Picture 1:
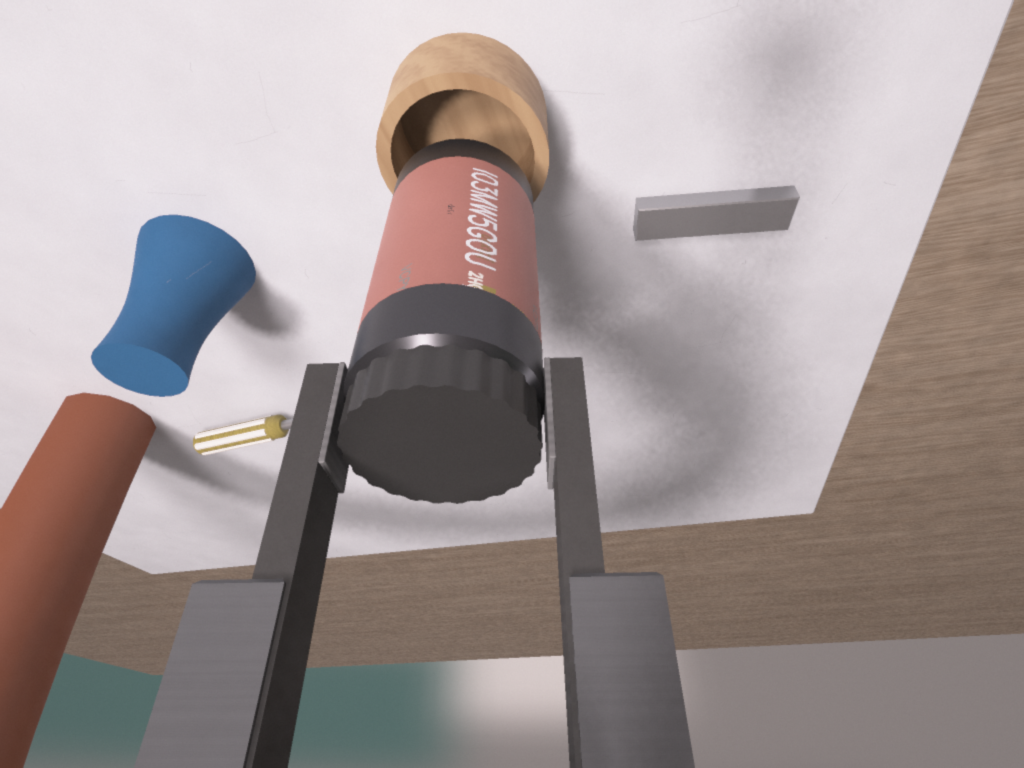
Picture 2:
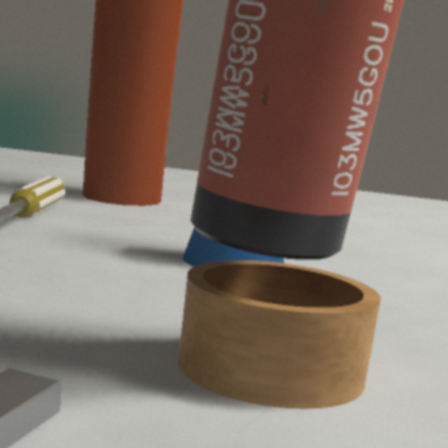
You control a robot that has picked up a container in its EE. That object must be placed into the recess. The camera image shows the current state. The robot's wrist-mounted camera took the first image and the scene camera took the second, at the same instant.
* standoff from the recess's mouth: 14.4 mm
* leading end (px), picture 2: [264, 237]

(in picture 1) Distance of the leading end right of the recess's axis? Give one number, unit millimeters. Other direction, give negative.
2.1

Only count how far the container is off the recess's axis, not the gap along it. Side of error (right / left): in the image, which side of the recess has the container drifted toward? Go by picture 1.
Right
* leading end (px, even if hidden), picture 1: [464, 204]
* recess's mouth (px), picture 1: [463, 162]
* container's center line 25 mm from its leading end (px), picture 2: [280, 163]
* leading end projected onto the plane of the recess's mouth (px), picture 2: [258, 279]

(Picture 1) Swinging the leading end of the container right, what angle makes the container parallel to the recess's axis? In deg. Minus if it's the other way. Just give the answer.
0
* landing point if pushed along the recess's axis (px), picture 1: [466, 181]
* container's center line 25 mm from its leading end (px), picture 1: [460, 243]
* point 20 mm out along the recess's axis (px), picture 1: [459, 193]

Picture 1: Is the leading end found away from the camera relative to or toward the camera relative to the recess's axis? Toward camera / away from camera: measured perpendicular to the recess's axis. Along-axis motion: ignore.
away

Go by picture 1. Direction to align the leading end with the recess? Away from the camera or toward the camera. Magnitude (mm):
toward, 8.0 mm
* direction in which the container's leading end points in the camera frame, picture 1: [-0.01, -0.74, 0.67]
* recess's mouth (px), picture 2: [282, 283]

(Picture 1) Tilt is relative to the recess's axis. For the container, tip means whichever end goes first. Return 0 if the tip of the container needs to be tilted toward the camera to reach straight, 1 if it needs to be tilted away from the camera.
0
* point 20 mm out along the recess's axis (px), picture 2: [291, 224]

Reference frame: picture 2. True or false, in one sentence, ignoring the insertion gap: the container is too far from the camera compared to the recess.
True, it is too far from the camera.
